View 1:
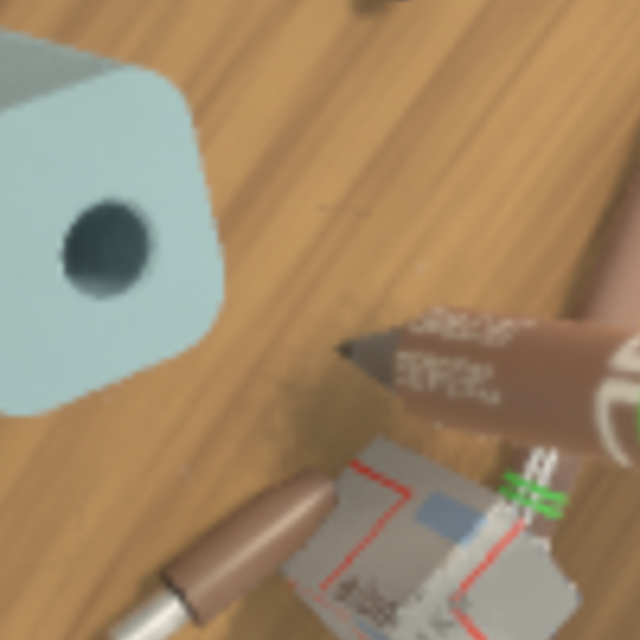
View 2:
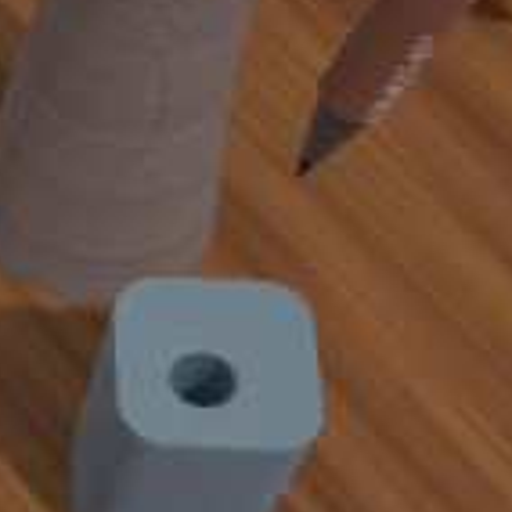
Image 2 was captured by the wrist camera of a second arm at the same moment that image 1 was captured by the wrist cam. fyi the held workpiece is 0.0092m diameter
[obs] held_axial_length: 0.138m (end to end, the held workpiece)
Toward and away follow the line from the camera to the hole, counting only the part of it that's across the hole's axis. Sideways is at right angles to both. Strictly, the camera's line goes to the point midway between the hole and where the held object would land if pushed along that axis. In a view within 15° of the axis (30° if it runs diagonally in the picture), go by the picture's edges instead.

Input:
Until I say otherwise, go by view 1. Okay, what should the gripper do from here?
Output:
Swing the held workpiece's rear end 7° down in the image and 4° away from the camera, pivoting on its leading end. Move the held workpiece 0.8 mm down in the image and 0.7 mm away from the camera. Then slide it straight in.
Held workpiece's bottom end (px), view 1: (341, 348)
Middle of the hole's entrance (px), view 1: (108, 252)
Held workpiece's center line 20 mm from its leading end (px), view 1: (471, 370)
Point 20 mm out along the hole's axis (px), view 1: (194, 292)
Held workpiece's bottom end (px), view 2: (299, 173)
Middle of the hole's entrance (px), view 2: (203, 376)
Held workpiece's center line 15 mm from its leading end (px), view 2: (353, 96)
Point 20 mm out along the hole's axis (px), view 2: (235, 302)
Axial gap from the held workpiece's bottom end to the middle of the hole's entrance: 48.4 mm
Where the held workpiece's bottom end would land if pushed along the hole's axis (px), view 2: (210, 376)
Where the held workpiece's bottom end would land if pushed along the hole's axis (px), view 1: (106, 242)

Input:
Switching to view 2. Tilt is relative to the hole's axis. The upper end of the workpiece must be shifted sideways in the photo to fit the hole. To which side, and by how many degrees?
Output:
Left, 8°

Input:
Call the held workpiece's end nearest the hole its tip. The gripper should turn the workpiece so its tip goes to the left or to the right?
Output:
So the tip goes to the right.
